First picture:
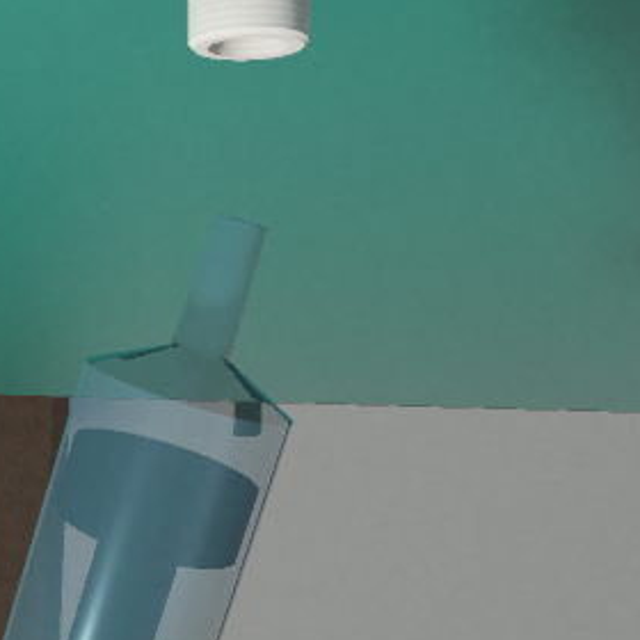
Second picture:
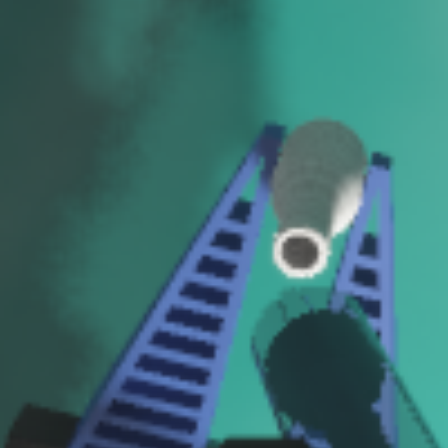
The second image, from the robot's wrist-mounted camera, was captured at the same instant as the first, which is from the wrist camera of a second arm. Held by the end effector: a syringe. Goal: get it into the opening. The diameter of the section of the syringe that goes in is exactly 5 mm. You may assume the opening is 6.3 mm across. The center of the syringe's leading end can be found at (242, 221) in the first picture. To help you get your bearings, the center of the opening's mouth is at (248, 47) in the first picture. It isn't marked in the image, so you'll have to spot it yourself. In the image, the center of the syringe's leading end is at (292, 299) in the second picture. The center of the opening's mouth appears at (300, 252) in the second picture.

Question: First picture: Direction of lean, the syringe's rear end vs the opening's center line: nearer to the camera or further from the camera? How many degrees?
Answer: 3° further
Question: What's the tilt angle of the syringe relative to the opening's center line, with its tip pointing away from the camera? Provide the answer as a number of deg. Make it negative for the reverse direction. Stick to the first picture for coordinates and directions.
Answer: -3
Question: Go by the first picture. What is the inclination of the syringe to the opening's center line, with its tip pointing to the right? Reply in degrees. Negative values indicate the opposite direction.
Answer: +18
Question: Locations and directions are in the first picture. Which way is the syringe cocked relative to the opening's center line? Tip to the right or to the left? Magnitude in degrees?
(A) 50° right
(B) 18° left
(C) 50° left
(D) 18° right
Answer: D
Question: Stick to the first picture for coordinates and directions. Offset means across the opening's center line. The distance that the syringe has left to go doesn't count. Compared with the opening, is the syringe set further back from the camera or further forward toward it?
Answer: Further forward
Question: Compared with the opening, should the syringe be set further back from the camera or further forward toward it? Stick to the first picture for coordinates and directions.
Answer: Further back
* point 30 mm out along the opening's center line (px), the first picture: (247, 435)
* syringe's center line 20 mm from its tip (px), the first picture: (165, 465)
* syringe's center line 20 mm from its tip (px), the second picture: (320, 360)
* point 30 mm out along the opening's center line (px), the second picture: (277, 339)
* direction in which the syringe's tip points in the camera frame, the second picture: [-0.30, -0.41, 0.86]
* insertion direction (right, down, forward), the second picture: [0.00, -0.42, 0.91]
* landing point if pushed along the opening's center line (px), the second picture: (301, 263)
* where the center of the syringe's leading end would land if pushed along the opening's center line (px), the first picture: (242, 42)
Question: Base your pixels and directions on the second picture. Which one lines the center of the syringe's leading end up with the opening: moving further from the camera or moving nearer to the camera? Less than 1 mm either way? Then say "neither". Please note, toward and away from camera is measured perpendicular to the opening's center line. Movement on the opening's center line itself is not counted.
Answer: nearer
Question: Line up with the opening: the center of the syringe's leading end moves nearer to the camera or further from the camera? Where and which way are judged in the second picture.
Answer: nearer
